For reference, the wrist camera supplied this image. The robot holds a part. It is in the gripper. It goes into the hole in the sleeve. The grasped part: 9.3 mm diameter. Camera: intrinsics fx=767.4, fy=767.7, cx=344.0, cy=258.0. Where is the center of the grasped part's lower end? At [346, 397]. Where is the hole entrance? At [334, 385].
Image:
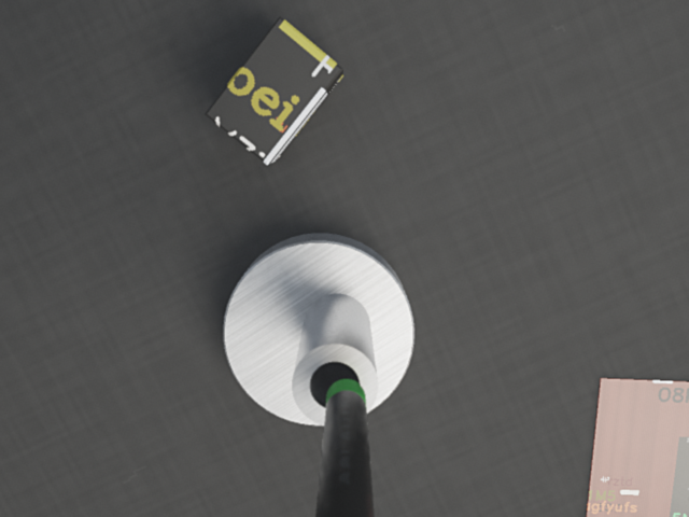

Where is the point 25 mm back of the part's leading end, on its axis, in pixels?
[345, 435]

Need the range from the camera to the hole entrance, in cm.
18.4 cm

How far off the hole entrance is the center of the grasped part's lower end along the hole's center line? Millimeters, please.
2 mm

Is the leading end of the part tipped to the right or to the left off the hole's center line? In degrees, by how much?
0 degrees

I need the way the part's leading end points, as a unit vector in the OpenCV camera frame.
[0.01, -0.14, 0.99]

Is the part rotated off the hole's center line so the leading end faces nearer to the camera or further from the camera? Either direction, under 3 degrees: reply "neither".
neither

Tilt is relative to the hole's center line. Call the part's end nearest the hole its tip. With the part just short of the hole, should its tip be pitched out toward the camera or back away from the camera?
Out toward the camera

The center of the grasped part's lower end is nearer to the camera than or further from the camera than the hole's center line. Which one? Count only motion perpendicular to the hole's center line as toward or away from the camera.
further

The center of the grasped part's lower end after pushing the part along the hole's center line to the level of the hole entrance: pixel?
[346, 394]

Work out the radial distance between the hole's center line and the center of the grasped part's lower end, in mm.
3
